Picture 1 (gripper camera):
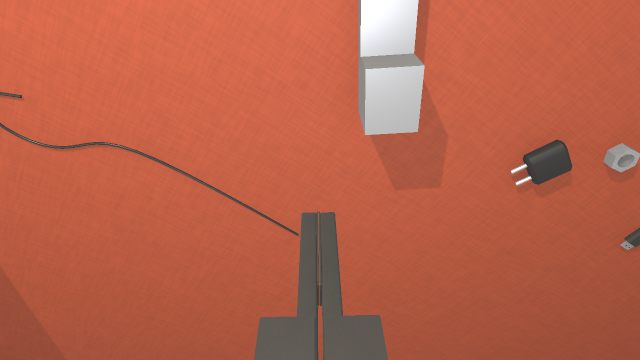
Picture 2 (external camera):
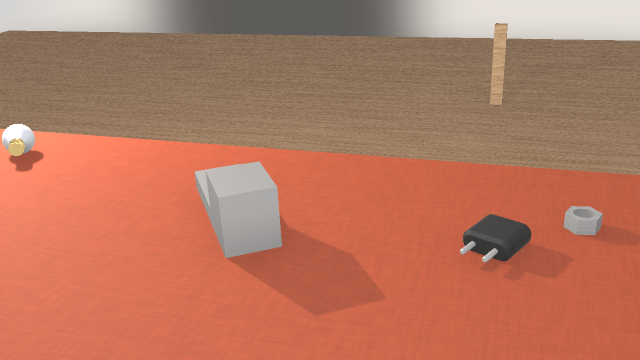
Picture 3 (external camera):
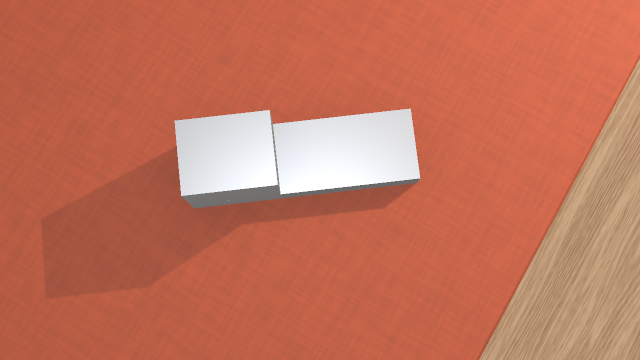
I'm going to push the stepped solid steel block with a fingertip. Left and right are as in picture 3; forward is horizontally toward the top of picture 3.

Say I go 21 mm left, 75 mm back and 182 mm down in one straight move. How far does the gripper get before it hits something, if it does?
About 187 mm
